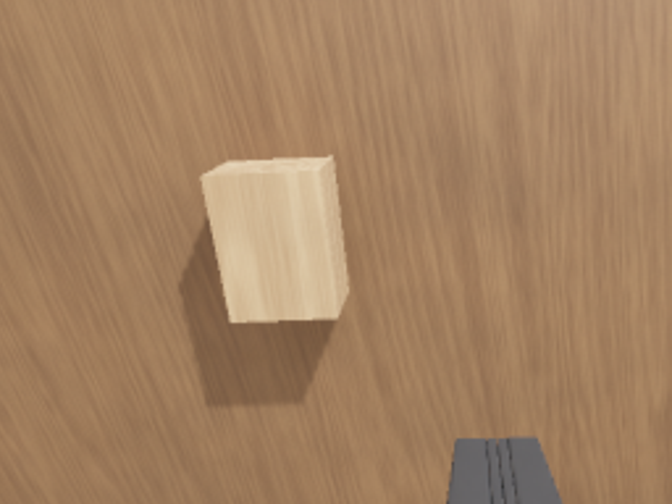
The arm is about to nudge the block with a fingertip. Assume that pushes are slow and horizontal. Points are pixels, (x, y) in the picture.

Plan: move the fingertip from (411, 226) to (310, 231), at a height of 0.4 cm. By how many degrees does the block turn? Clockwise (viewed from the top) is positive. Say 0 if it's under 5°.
0
